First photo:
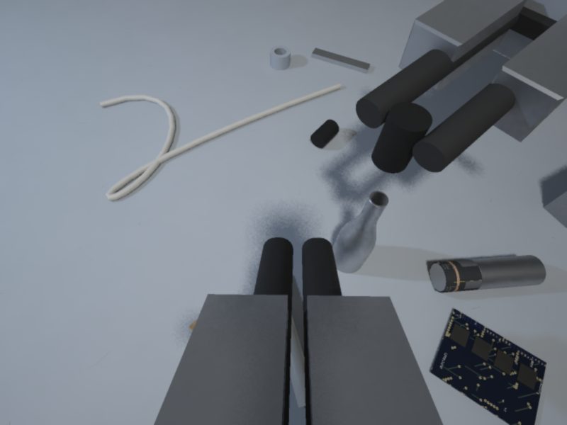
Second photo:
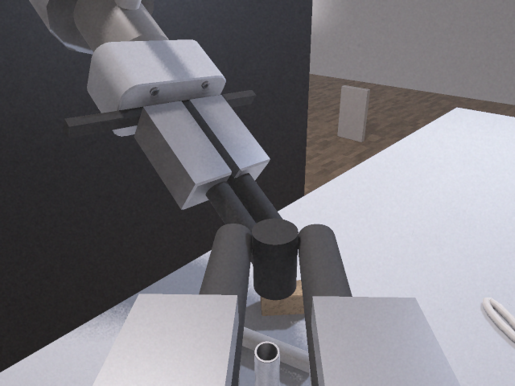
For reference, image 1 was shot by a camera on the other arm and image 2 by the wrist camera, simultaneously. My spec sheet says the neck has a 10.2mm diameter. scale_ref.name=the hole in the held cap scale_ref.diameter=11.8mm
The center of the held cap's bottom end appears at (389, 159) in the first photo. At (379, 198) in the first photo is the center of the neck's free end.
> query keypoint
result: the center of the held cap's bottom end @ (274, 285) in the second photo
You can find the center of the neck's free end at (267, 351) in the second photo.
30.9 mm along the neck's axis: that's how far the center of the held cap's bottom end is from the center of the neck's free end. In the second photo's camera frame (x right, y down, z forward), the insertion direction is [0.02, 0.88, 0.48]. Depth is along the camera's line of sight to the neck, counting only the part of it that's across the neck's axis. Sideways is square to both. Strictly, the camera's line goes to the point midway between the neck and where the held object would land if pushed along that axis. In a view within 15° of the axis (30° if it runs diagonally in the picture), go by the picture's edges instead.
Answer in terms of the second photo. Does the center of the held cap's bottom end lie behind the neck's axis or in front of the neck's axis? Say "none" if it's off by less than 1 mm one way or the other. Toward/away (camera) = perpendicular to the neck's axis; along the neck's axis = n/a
Behind
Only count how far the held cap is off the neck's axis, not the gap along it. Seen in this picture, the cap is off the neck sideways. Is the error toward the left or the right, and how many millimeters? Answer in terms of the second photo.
Toward the right, 3.1 mm
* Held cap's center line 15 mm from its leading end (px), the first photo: (401, 134)
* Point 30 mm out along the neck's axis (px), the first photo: (399, 160)
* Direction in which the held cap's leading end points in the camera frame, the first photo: [-0.03, 0.51, 0.86]
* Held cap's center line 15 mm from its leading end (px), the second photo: (274, 252)
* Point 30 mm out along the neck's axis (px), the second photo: (266, 294)
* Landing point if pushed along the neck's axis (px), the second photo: (274, 343)
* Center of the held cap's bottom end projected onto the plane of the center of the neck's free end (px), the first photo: (369, 198)
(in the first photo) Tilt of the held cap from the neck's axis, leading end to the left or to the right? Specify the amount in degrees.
0 degrees
